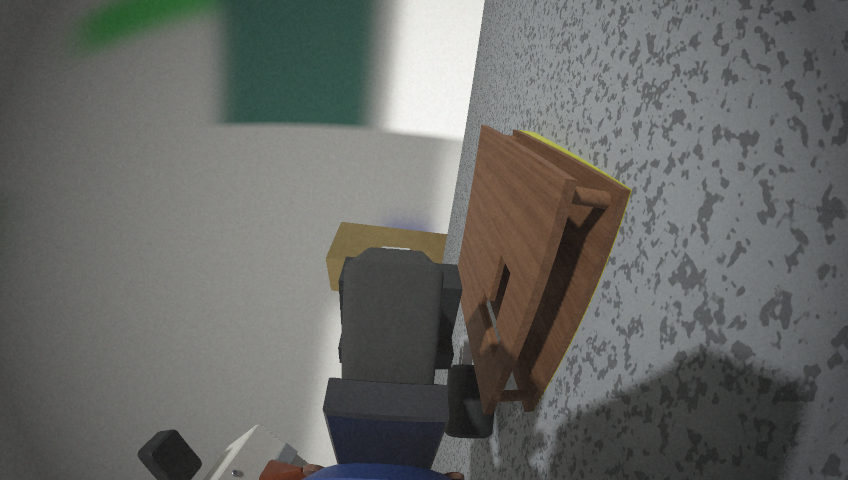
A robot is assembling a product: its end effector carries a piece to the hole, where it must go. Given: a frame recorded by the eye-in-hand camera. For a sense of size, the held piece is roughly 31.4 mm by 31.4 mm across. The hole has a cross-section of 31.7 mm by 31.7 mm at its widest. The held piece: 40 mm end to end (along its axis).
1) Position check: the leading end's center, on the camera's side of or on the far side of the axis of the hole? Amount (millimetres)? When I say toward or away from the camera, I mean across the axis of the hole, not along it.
Camera's side, 3 mm
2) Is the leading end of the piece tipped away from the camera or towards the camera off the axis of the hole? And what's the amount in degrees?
0°
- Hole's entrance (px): [494, 297]
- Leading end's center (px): [452, 310]
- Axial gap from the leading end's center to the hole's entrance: 17 mm
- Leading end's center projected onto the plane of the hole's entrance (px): [495, 311]
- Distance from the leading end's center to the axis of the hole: 6 mm
